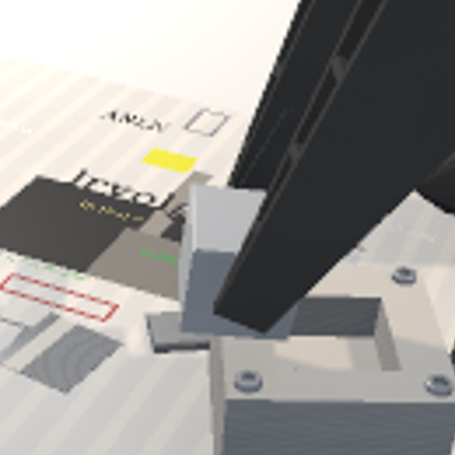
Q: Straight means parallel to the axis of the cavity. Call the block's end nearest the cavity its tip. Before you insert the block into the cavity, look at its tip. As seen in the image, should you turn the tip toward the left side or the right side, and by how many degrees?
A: The right side, 5 degrees
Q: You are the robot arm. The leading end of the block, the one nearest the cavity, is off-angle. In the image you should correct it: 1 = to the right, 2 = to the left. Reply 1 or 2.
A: 1
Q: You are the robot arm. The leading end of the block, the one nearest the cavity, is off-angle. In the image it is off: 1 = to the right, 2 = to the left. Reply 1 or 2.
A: 2
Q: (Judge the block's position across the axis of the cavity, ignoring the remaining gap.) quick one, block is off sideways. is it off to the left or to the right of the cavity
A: to the left
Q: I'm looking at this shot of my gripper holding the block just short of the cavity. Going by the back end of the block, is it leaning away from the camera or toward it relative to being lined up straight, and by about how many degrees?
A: Toward the camera, 5°
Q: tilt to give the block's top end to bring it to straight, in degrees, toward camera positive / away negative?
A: -5°
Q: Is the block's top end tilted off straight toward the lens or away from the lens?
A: Toward the lens, 5 degrees.
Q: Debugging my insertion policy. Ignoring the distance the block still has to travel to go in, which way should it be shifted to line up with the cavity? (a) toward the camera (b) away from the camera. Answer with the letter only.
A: b
